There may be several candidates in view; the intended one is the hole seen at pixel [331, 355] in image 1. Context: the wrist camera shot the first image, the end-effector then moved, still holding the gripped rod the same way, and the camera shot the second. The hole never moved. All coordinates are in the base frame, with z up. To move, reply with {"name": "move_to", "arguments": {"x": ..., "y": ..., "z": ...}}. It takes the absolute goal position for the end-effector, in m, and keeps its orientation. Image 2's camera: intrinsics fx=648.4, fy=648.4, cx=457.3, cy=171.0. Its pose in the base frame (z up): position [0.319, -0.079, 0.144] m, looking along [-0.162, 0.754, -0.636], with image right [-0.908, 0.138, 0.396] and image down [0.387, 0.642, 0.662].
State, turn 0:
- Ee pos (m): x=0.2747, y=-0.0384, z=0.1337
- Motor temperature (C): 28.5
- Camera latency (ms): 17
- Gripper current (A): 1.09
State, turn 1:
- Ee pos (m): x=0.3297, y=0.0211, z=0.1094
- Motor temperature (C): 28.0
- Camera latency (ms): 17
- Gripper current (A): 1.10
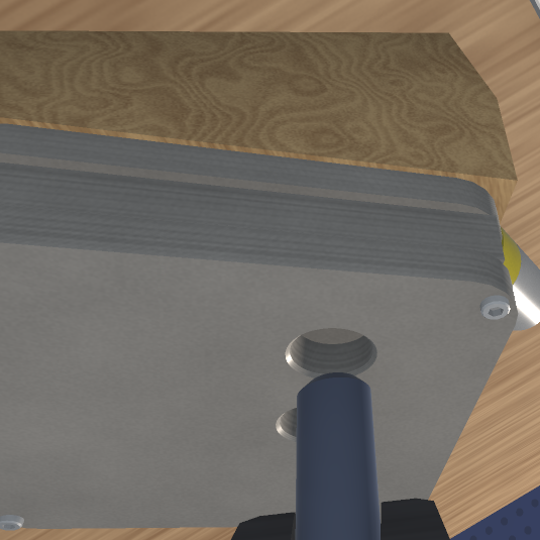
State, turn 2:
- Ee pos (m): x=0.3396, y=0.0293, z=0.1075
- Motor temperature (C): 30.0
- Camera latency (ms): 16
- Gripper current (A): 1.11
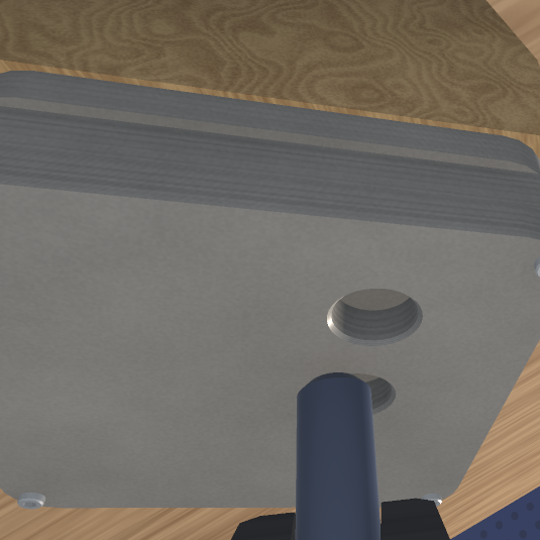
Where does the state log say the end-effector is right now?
x=0.3396, y=0.0293, z=0.1075

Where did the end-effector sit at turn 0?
x=0.2747, y=-0.0384, z=0.1337
